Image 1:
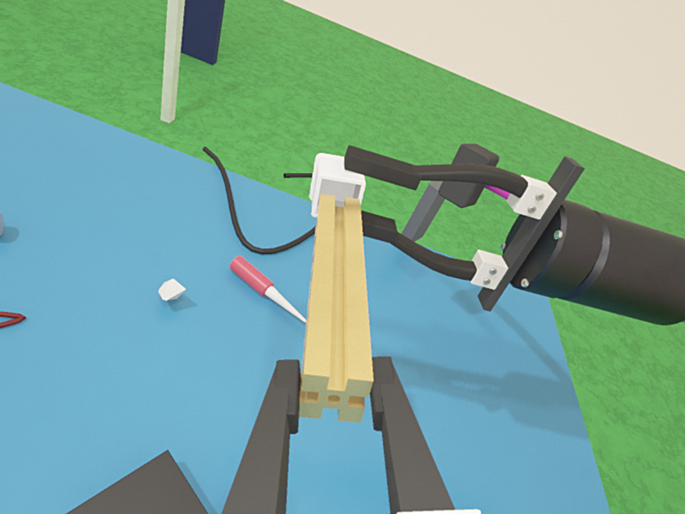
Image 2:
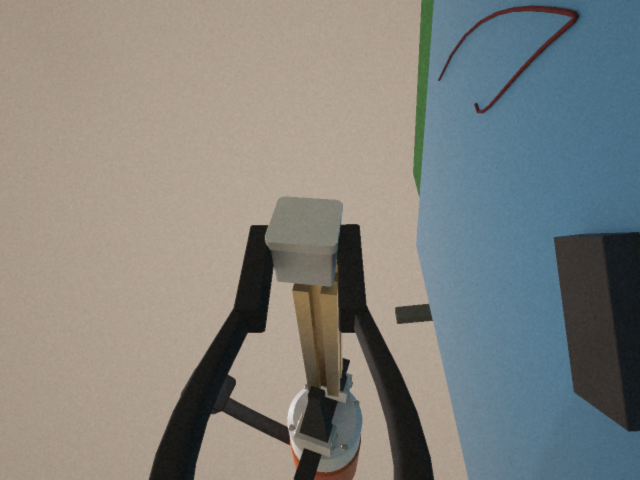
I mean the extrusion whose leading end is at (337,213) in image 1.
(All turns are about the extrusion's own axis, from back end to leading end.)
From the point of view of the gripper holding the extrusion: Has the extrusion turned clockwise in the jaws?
yes
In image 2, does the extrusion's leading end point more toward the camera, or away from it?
toward
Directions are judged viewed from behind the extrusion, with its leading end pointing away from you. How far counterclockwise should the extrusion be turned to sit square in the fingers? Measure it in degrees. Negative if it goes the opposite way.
+9
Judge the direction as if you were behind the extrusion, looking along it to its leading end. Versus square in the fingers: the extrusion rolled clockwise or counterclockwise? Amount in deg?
clockwise, 9 degrees
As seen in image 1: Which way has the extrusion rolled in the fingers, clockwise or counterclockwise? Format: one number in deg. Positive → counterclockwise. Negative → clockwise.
-9
